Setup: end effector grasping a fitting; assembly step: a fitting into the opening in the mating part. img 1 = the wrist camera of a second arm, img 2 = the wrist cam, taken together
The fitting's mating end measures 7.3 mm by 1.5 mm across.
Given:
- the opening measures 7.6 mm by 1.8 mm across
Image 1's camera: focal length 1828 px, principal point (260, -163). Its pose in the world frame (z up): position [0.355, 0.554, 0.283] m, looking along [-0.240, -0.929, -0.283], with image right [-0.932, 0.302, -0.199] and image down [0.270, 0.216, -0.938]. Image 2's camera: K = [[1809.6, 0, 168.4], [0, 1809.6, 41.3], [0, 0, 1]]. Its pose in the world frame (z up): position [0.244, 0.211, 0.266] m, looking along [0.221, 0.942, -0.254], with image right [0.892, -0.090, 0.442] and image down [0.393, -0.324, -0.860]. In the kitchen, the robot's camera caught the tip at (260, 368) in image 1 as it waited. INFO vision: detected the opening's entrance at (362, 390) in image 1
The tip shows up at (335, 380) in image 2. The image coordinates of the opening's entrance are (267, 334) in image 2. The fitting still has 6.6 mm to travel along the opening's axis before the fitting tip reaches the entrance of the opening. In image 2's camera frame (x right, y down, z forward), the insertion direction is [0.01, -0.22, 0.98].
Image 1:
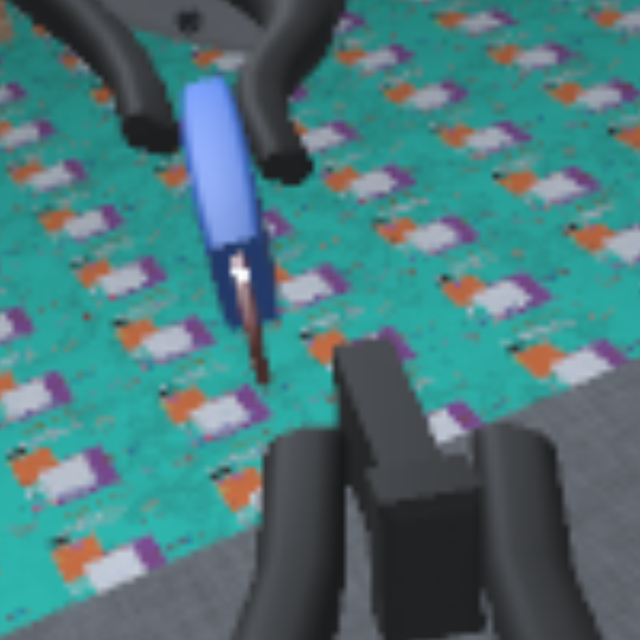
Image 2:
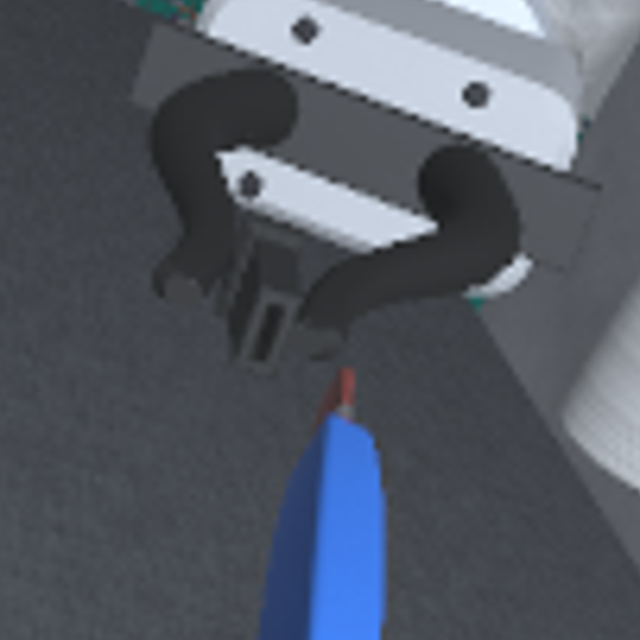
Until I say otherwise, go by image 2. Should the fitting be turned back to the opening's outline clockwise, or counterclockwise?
counterclockwise
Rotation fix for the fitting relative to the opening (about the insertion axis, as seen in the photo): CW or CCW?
CCW
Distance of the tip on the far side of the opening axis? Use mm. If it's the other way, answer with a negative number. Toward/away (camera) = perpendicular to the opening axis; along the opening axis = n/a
+4.4
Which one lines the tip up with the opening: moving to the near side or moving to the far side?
near side
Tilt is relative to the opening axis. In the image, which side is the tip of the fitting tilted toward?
Right
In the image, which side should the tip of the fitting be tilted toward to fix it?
Left
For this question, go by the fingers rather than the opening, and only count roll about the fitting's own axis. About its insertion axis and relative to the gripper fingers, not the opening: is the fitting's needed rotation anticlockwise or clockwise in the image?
anticlockwise
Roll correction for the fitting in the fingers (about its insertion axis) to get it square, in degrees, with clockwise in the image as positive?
-30°
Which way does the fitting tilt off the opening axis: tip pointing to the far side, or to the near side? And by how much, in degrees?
near side, 4°
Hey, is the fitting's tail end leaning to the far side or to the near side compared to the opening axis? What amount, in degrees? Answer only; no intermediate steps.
far side, 4°
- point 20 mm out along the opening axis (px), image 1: (319, 277)
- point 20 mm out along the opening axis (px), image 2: (274, 401)
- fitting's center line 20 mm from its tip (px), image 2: (329, 466)
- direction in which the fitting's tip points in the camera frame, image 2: [0.12, -0.29, 0.95]
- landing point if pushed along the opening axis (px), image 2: (331, 359)
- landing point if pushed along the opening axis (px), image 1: (273, 409)
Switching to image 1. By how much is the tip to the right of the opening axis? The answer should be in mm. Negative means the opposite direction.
-8.5
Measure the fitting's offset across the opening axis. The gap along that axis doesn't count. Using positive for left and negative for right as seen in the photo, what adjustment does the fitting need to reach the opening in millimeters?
-8.5 mm
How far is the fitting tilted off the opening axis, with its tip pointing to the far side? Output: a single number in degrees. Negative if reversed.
-7
